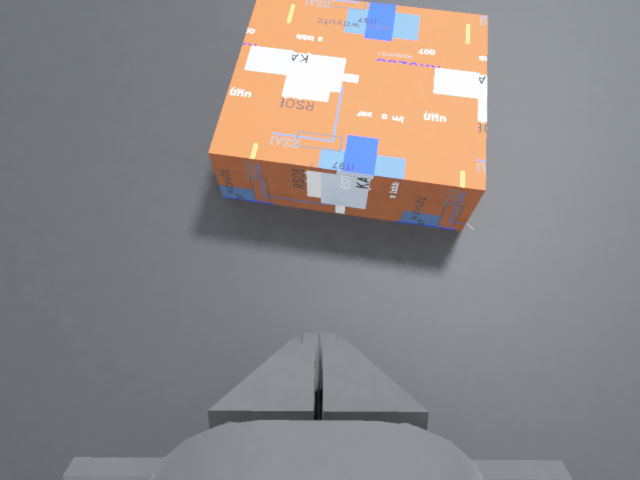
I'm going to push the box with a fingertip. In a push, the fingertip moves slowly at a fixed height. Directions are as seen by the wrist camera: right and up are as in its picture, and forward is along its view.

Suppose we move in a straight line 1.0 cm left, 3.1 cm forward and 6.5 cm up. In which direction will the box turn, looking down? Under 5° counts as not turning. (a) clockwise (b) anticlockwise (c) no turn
a

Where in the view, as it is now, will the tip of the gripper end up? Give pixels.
[292, 166]

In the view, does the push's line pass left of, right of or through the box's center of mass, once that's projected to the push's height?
Left of it
